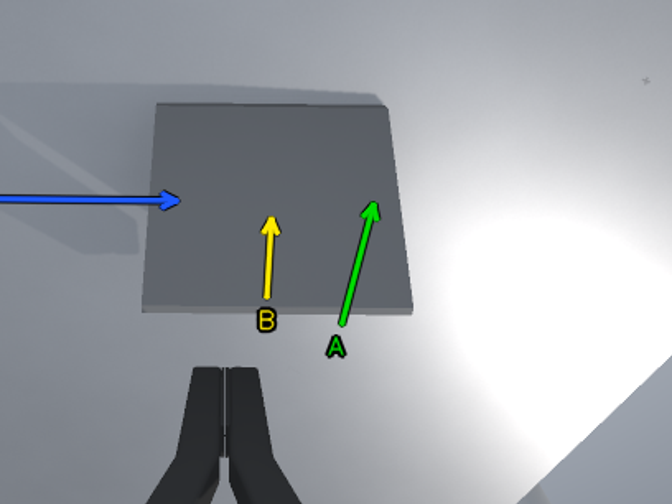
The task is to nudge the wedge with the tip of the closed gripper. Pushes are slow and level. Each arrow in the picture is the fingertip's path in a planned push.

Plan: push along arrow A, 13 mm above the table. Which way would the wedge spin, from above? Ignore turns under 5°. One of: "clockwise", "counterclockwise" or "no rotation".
counterclockwise
